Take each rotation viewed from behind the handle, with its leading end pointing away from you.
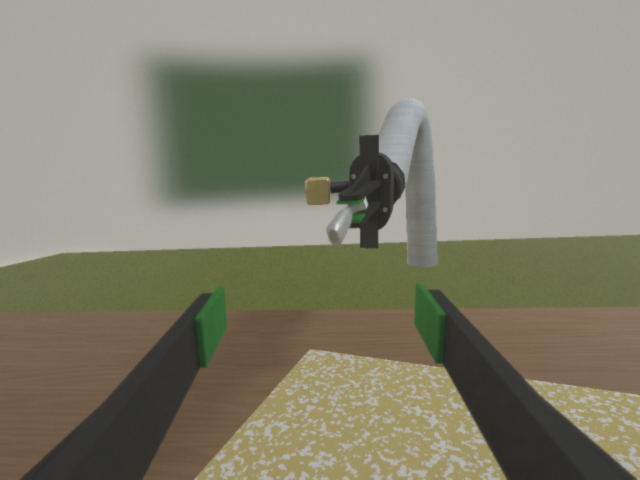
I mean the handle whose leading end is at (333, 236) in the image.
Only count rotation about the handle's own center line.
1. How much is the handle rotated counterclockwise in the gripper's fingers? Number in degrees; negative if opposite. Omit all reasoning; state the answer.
-16
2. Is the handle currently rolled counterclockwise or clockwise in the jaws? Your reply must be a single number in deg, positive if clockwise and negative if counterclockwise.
+16
